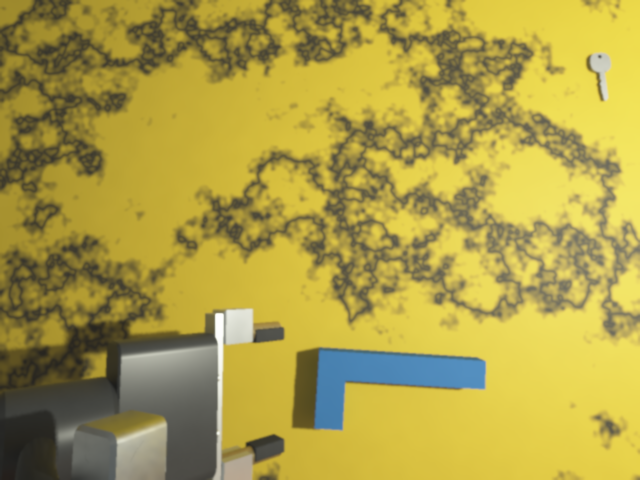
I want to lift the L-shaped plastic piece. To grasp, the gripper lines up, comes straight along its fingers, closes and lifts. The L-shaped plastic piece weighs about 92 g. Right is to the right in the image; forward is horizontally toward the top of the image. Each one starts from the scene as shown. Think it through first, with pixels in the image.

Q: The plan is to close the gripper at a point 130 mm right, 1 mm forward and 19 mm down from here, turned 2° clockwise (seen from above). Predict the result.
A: Open fingertips: (445, 425) and (443, 334)
Their height above the table: 67 mm
Way in: clear.
Between the pads: nothing. They close 54 mm to the side of it.
Answer: The fingers miss it, and close on air.

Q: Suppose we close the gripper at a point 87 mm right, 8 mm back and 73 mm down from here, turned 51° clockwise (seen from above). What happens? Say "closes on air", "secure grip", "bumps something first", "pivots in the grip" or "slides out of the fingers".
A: Open fingertips: (351, 401) and (408, 351)
Their height above the table: 13 mm
Way in: a finger hits the L-shaped plastic piece at (336, 386).
Answer: bumps something first
